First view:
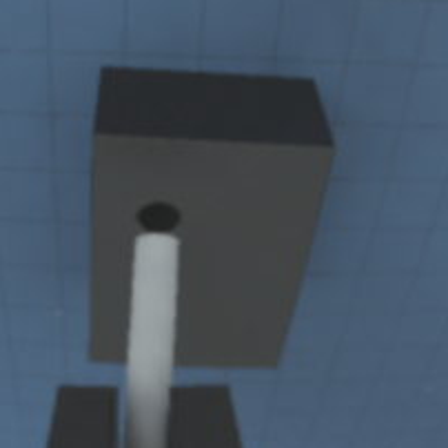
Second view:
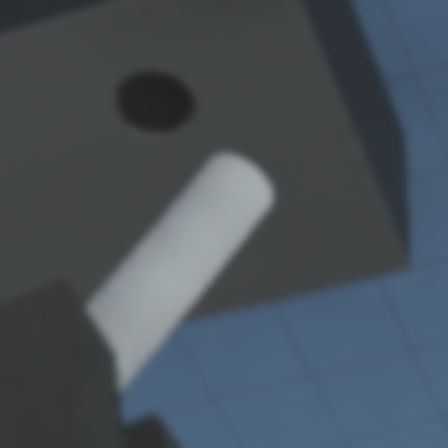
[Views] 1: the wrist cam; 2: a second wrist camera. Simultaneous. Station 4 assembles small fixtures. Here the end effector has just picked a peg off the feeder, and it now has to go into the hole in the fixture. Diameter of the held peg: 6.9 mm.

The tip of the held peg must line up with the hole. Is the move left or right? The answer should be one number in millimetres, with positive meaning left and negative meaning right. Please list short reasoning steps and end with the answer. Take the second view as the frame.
Tip at (240, 182), hole at (153, 106)
Gap along the axis ≈ 18.1 mm
Pushed straight in, it lands at (252, 69)
Its miss has a component of 92.4 px right
Scale that way ≈ 9.59 px/mm
Offset = 92.4 / 9.59 = 9.6 mm
Final answer: 9.6
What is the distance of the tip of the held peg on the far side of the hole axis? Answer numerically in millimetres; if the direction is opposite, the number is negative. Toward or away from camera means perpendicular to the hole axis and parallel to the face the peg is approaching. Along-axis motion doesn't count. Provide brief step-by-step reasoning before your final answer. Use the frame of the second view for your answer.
The second view: tip at (240, 182), hole at (153, 106)
The first view: tip at (157, 240), hole at (158, 220)
Let g be the gap along the axis, d the offset away from the second view's camera, and s the offset to the right in the second view
s ≈ 9.6 mm
In the second view it looks 5.5 mm out along the axis: 0.6 g + 0.8 d - 0.04 s = 5.5
In the first view it looks -0.3 mm across the axis (right is positive): 0.85 d + 0.53 s = -0.3
Solving: g = 18.3 mm, d = -6.3 mm
Final answer: -6.3
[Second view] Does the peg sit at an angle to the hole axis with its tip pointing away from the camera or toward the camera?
Toward
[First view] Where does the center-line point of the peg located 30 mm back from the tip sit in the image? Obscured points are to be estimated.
(146, 424)
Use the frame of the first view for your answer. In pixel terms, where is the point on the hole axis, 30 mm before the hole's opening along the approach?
(158, 341)
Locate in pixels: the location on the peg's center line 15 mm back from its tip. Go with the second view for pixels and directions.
(148, 295)
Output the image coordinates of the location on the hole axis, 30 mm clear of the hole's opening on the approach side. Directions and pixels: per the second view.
(113, 305)
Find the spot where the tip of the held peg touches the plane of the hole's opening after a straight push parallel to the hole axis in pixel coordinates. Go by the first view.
(157, 173)
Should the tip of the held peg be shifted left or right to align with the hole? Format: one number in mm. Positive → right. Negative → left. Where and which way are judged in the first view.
0.3
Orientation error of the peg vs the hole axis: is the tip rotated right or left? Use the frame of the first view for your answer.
Right
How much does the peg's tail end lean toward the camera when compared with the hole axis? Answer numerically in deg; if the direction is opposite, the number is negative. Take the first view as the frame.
-30
